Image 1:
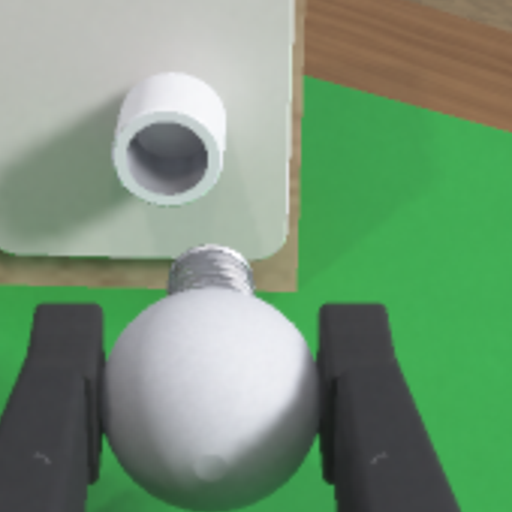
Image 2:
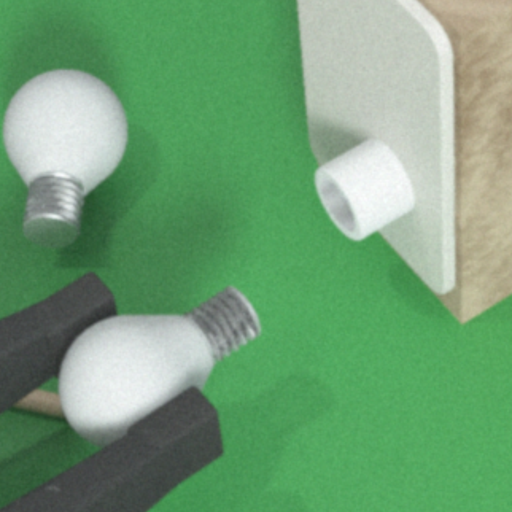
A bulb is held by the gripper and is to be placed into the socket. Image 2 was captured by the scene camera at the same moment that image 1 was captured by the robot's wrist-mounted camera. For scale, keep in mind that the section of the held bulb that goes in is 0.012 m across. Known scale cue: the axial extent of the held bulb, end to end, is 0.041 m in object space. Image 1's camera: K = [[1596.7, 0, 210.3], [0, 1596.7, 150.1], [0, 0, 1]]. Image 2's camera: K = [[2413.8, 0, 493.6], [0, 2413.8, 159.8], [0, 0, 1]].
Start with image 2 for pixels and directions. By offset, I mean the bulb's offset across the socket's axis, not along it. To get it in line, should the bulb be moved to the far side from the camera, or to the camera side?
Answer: To the far side from the camera, 0.8 mm.
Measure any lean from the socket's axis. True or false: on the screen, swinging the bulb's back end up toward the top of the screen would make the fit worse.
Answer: False
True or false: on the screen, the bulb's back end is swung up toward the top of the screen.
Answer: False
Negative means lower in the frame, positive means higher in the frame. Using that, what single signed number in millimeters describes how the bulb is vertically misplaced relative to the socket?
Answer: -8.8 mm
